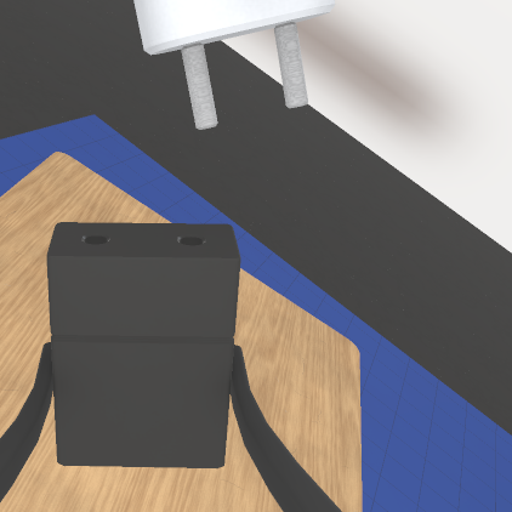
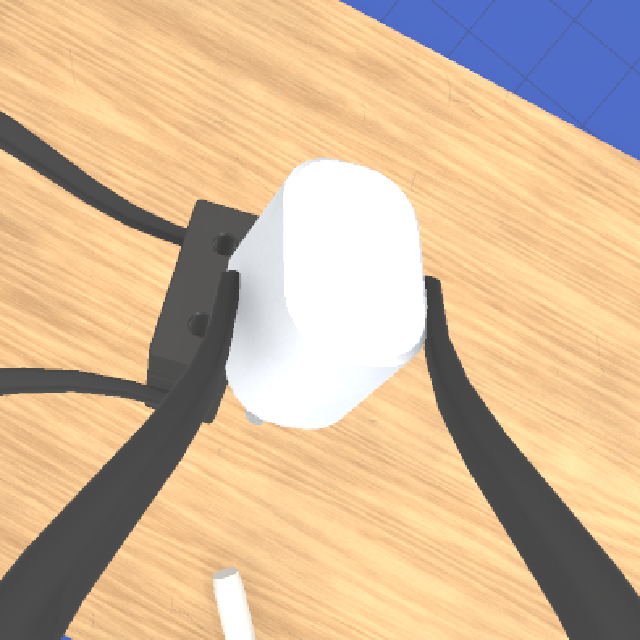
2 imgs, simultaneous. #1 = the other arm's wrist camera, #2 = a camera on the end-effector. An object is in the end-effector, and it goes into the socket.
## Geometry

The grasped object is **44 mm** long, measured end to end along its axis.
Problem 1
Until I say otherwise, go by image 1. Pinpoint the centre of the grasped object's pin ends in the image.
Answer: (252, 117)

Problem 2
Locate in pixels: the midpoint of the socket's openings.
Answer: (143, 239)

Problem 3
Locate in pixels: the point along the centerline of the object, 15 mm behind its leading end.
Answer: (239, 39)

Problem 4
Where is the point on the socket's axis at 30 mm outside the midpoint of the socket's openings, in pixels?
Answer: (145, 85)

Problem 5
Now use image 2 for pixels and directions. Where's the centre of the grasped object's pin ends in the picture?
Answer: (255, 367)

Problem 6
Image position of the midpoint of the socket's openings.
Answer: (213, 283)

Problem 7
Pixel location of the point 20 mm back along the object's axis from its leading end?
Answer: (297, 321)

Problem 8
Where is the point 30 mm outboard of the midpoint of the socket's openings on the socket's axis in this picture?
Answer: (226, 231)

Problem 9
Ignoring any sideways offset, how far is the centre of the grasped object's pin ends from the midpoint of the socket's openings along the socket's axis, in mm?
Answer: 21.4 mm

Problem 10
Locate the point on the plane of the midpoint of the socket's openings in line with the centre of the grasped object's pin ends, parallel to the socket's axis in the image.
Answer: (243, 393)

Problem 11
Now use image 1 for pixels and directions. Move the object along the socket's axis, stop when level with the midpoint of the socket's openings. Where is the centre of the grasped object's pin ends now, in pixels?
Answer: (244, 217)

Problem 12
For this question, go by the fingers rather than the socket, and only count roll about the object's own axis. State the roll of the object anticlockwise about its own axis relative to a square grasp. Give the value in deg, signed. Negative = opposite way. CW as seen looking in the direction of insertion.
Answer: 4

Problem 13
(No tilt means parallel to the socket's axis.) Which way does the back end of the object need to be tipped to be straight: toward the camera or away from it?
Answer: The back end needs to be tipped toward the camera.

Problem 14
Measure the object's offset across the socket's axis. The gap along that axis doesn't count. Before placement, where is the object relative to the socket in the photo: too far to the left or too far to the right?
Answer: It's too far to the right.

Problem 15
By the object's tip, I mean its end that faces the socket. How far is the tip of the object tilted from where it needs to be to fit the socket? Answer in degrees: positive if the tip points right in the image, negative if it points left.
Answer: +14°

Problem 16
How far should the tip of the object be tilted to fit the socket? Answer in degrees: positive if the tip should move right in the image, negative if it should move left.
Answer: -14°

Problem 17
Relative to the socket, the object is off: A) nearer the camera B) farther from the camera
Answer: B

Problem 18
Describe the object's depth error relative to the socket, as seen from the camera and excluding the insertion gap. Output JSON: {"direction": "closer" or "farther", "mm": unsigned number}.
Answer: {"direction": "farther", "mm": 13.9}

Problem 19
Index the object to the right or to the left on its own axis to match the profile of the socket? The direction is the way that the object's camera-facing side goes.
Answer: Left

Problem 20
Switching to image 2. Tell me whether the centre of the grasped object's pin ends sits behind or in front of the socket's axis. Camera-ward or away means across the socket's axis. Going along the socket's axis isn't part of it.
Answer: In front

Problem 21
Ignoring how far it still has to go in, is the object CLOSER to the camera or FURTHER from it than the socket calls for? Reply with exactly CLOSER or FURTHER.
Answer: CLOSER

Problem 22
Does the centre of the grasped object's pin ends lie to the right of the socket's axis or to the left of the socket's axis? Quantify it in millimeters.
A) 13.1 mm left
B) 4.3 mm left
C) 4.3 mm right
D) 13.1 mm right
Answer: D

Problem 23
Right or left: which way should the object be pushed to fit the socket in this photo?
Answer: It should be pushed to the left.
